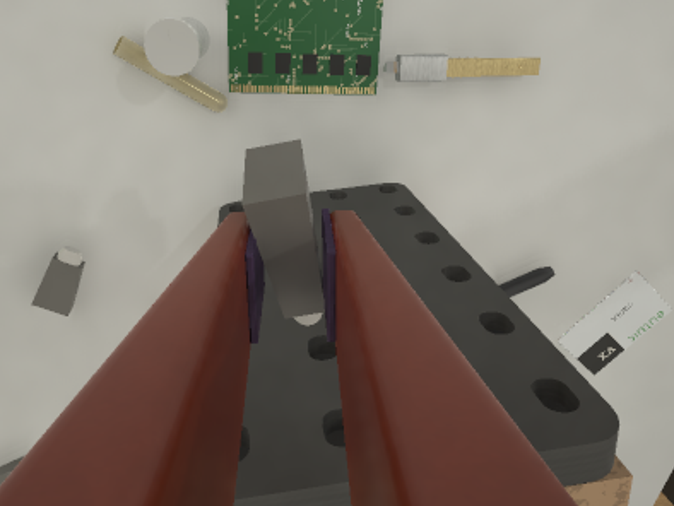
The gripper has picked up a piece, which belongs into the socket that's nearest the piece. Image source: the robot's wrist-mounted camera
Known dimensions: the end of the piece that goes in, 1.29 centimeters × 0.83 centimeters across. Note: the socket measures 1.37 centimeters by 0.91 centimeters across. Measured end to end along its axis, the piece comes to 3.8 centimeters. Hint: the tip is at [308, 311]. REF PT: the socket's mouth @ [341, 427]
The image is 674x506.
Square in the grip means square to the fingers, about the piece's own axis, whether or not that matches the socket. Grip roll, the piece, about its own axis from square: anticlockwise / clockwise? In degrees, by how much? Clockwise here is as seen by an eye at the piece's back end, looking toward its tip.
2.0° anticlockwise

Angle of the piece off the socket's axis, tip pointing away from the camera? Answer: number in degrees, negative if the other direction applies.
15.1

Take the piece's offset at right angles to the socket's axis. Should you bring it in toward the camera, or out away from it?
In toward the camera

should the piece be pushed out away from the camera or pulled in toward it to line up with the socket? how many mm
pulled in toward the camera, 3 mm

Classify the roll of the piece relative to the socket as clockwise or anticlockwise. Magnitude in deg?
4.9° clockwise

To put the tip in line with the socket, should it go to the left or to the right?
Right

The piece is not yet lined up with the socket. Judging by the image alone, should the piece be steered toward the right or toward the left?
Toward the right

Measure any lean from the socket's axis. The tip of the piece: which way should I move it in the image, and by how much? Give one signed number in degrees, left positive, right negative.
5.2°

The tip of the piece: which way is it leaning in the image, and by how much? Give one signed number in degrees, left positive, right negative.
-5.2°

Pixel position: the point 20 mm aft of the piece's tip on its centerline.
[291, 243]

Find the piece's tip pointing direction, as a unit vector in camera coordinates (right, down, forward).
[0.17, 0.77, 0.62]

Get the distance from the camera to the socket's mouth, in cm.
14.6 cm

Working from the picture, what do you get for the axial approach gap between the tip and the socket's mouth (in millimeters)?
31

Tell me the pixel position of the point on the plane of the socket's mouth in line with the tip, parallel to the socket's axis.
[320, 419]

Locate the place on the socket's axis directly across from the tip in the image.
[331, 316]
